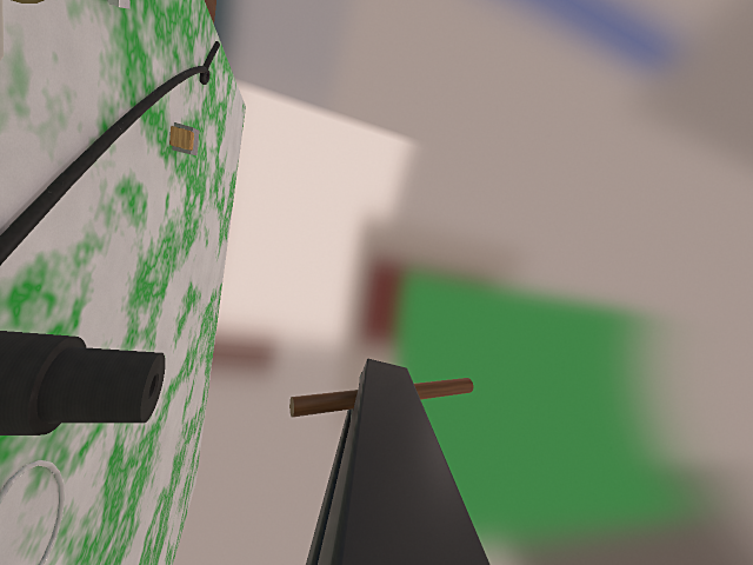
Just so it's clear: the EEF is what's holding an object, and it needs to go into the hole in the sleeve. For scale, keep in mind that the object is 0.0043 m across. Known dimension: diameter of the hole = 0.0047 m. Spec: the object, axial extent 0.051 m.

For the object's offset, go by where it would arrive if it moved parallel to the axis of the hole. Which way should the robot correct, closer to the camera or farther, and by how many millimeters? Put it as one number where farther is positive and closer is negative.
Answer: +3.2 mm
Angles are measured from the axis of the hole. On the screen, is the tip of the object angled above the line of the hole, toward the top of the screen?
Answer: No
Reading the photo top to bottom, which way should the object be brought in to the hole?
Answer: Toward the top
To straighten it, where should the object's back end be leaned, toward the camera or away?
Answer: It should be leaned toward the camera.
